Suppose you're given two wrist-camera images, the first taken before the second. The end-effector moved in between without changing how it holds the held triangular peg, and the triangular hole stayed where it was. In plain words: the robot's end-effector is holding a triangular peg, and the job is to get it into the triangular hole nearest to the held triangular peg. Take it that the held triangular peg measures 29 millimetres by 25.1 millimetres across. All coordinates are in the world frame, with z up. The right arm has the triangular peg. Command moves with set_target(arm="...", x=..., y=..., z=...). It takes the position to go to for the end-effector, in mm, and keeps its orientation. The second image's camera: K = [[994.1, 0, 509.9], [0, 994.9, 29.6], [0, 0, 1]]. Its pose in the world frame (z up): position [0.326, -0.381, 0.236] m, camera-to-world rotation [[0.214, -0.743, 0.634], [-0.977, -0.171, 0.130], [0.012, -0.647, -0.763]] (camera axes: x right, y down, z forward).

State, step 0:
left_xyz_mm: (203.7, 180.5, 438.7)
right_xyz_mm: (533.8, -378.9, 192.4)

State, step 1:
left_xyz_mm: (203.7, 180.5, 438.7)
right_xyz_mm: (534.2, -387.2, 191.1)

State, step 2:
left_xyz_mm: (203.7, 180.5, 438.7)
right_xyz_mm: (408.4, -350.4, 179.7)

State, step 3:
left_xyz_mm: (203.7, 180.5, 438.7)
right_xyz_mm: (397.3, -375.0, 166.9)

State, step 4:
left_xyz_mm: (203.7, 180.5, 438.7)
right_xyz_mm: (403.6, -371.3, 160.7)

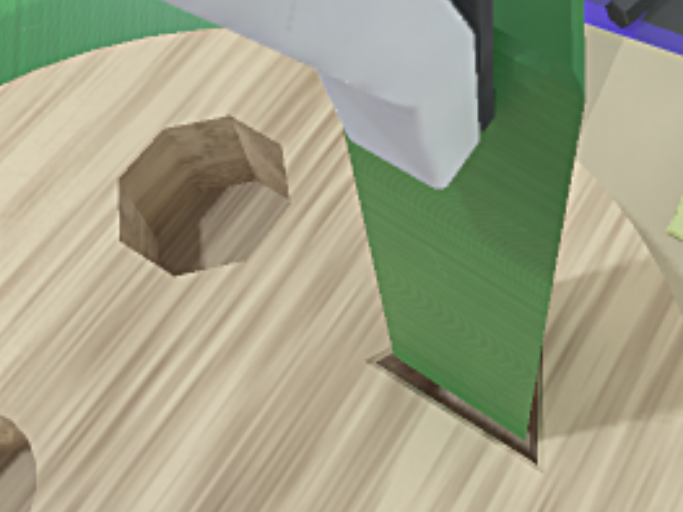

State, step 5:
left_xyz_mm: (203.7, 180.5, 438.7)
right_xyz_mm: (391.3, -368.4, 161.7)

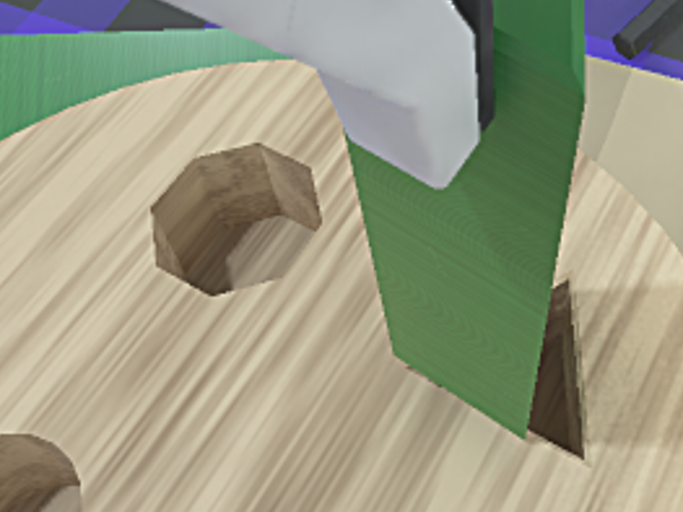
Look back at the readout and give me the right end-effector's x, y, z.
(391.3, -368.4, 161.7)
